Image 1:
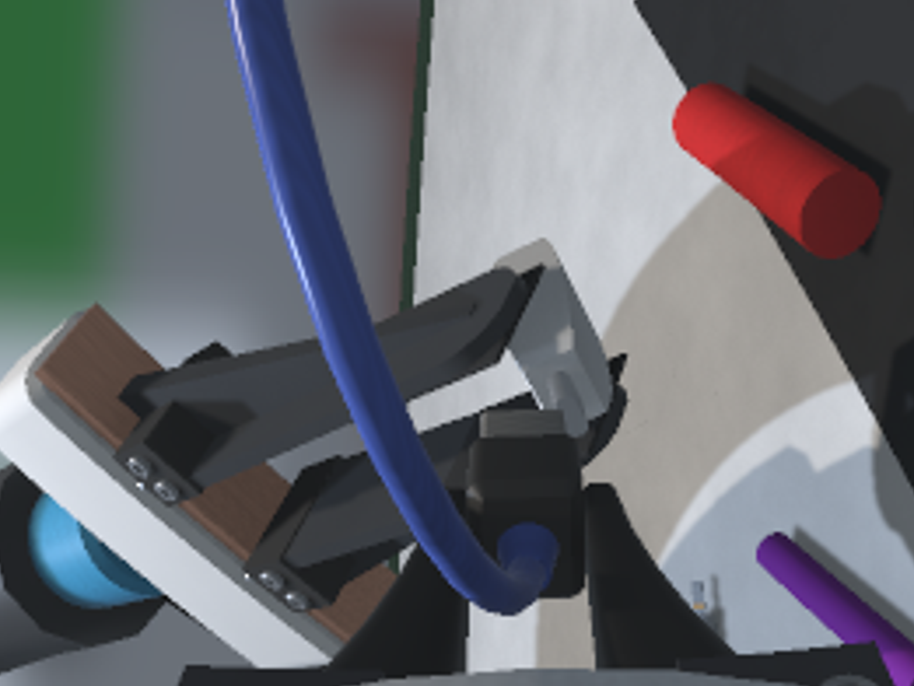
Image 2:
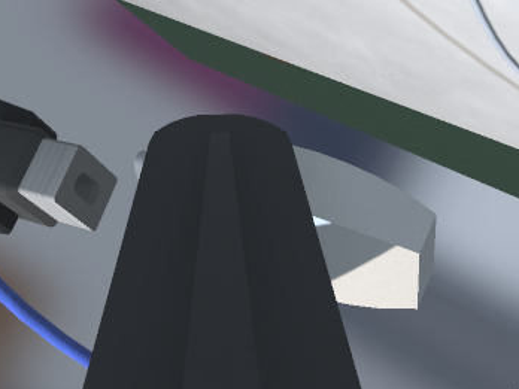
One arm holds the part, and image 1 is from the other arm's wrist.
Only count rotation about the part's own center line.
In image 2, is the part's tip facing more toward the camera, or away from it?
away
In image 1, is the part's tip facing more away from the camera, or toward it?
toward
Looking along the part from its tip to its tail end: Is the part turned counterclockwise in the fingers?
no
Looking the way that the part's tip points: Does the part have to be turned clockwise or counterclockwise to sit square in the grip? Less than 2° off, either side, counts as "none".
clockwise
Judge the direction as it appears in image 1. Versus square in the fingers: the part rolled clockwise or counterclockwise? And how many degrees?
clockwise, 15°
